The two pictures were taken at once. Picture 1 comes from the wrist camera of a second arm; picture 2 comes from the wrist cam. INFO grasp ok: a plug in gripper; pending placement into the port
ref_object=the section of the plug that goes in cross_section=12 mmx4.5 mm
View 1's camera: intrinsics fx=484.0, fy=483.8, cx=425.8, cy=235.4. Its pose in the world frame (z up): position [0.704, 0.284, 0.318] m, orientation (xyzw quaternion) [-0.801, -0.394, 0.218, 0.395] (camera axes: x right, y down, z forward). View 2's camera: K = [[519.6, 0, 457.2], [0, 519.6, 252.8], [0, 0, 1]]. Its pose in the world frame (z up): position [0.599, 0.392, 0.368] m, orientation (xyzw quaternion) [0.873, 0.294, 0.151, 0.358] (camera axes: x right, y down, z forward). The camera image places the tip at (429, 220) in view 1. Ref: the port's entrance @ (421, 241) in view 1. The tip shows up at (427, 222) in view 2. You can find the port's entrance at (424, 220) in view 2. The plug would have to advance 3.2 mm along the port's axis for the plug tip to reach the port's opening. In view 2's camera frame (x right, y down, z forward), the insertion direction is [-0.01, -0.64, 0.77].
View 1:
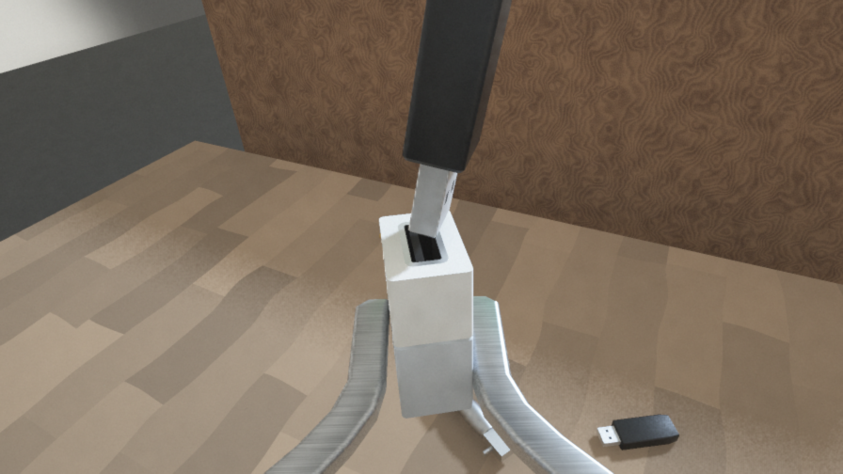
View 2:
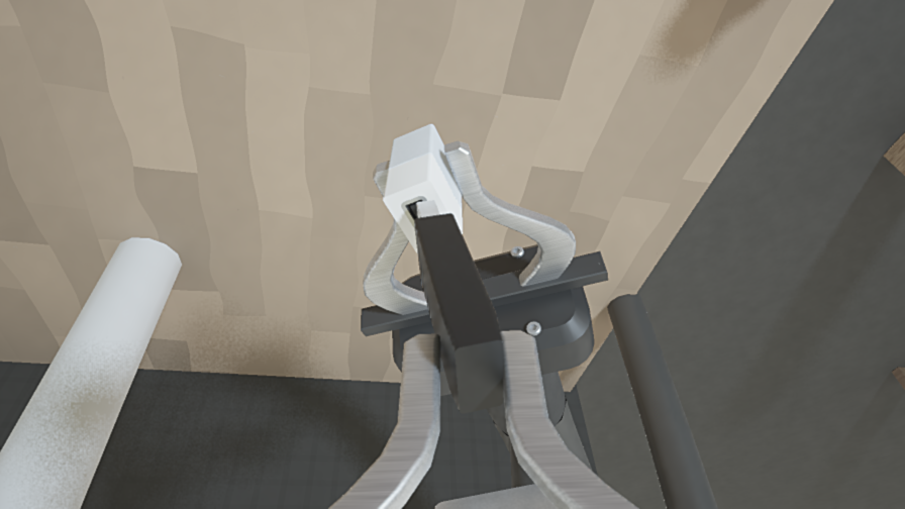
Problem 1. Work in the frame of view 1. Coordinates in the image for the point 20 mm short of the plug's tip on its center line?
(453, 98)

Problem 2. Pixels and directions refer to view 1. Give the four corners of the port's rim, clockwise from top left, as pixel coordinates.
(403, 225), (430, 222), (442, 259), (411, 263)

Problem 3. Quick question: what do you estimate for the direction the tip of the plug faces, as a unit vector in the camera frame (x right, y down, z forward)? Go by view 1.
[-0.17, 0.87, 0.46]

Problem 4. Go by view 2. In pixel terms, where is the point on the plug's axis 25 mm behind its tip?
(447, 282)

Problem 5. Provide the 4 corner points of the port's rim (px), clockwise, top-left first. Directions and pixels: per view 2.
(404, 205), (421, 198), (442, 234), (426, 240)

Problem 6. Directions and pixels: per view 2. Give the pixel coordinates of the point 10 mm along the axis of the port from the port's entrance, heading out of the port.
(422, 245)

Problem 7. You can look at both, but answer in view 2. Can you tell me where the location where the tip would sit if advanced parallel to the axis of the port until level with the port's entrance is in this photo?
(428, 214)

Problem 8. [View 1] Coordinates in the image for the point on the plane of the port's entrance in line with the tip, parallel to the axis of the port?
(430, 236)

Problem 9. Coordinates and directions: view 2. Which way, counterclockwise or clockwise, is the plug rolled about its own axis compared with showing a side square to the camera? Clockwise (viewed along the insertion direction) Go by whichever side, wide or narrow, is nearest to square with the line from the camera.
Clockwise

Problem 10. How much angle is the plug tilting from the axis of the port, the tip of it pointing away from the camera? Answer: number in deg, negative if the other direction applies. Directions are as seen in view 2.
7

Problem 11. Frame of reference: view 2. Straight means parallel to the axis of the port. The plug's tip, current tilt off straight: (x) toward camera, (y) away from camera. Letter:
y

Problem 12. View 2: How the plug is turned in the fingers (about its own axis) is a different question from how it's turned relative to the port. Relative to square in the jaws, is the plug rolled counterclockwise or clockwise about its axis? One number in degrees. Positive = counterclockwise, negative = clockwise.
1

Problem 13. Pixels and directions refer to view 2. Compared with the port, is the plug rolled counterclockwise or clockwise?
Clockwise

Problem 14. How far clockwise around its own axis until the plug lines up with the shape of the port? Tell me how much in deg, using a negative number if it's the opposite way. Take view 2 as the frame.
-21

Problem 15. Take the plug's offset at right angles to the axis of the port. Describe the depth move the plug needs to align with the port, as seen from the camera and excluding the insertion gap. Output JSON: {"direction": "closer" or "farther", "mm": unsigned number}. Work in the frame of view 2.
{"direction": "farther", "mm": 2}

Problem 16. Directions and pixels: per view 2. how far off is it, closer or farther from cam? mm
closer, 2 mm
